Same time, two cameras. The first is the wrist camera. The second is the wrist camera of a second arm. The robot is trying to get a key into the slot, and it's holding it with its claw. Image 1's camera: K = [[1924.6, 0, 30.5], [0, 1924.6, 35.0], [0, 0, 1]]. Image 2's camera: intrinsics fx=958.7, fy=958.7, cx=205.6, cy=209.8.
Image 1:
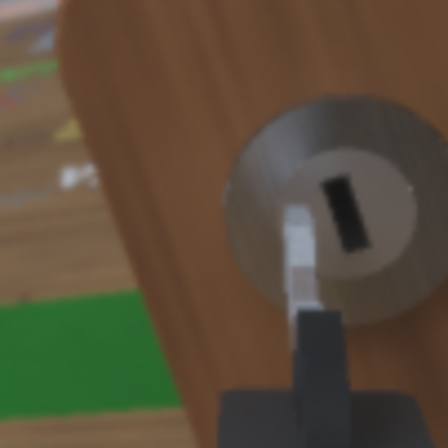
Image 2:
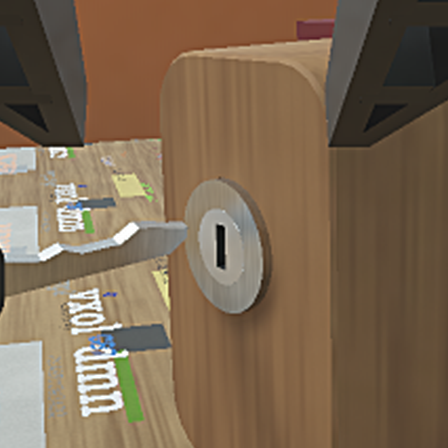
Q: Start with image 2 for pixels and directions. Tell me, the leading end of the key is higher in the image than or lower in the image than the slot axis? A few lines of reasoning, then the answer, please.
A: Tip at (184, 229), slot at (221, 246)
Gap along the axis ≈ 4.6 mm
Pushed straight in, it lands at (206, 225)
Its miss has a component of 24.5 px up in the image
Scale that way ≈ 5.81 px/mm
Offset = 24.5 / 5.81 = 4.2 mm
So: higher
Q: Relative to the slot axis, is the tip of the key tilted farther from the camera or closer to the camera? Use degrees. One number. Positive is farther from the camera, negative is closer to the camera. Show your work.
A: Tip at (184, 229)
30 mm back along its center line: (19, 270)
If it were straight, that would be at (21, 264)
The difference has a component of 2.9 px farther from the camera
At about 2.42 px/mm, that's 2.9 / 2.42 = 1.2 mm
Its rear end leans asin(1.2 / 30) = 2° that way, so its tip points closer to the camera
So: -2
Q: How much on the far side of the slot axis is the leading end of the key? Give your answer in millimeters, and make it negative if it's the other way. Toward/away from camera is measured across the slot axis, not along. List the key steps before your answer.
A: Image 2: tip at (184, 229), slot at (221, 246)
Image 1: tip at (296, 216), slot at (346, 214)
Let g be the gap along the axis, d the offset away from image 2's camera, and s the offset downward in image 2
s ≈ -4.2 mm
In image 2 it looks 5.5 mm out along the axis: 0.84 g + 0.55 d + 0.01 s = 5.5
In image 1 it looks -4.5 mm across the axis (right is positive): -0.91 d + 0.42 s = -4.5
Solving: g = 4.6 mm, d = 3.0 mm
So: 3.0
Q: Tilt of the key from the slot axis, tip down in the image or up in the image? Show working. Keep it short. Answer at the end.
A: Tip at (184, 229)
30 mm back along its center line: (19, 270)
If it were straight, that would be at (21, 264)
The difference has a component of 6.1 px down in the image
At about 6.47 px/mm, that's 6.1 / 6.47 = 0.9 mm
Its rear end leans asin(0.9 / 30) = 2° that way, so its tip points up in the image
So: up
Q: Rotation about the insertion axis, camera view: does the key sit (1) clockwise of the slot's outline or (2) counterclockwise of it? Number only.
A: 1
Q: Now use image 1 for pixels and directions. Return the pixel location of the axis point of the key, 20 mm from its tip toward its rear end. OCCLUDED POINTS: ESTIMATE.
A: (305, 314)
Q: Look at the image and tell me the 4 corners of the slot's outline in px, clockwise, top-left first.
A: (319, 181), (347, 173), (372, 246), (345, 254)
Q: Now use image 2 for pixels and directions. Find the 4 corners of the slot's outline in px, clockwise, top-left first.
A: (215, 223), (224, 226), (226, 270), (217, 267)
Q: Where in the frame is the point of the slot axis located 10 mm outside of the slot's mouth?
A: (171, 258)
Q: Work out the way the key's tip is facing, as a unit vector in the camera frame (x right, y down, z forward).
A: [0.84, -0.20, 0.51]
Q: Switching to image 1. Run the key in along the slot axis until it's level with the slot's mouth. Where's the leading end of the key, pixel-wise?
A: (293, 198)
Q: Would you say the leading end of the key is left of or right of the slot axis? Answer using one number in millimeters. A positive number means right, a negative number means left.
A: -4.6
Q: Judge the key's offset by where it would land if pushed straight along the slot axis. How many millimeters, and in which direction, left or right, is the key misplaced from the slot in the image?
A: 4.6 mm, left
